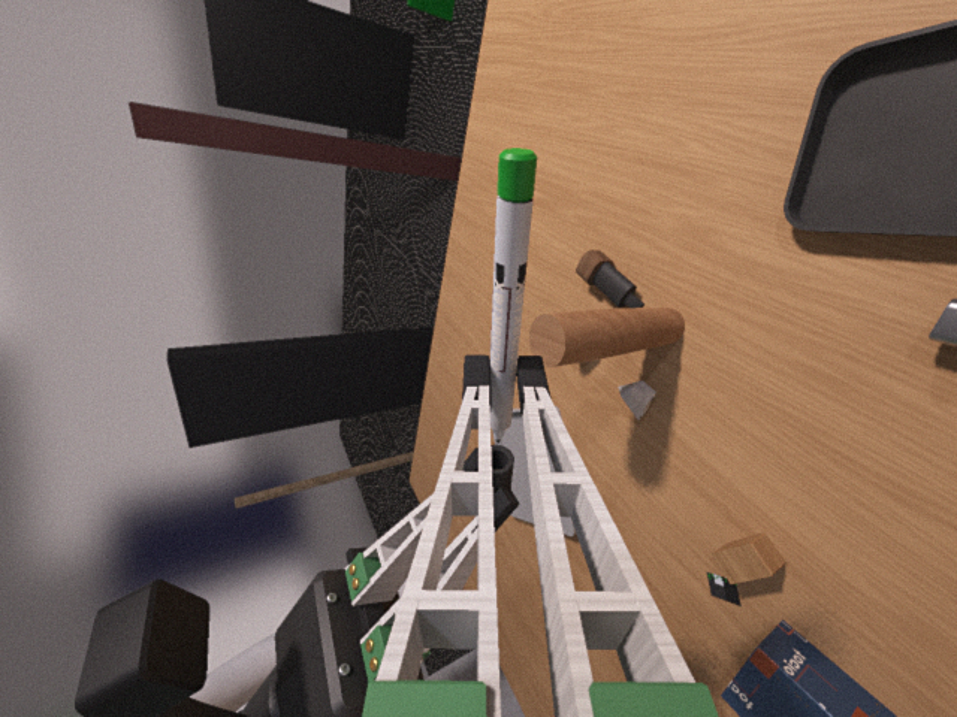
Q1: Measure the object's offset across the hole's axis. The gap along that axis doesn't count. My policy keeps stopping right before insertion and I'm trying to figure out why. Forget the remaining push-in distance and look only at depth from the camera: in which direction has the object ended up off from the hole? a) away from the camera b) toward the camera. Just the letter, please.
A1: b
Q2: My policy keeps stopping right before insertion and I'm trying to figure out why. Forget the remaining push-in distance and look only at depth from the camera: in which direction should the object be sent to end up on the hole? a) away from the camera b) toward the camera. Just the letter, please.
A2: a
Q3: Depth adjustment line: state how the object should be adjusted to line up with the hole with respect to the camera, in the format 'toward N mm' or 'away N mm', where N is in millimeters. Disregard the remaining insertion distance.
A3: away 2 mm
